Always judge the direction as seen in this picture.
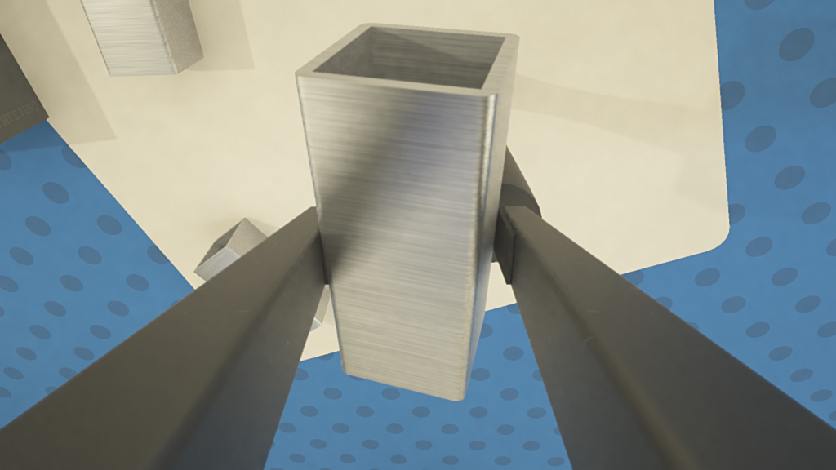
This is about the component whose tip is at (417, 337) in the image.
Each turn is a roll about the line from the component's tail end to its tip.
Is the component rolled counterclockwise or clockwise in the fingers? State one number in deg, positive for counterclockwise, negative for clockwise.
-16
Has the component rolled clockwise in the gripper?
yes
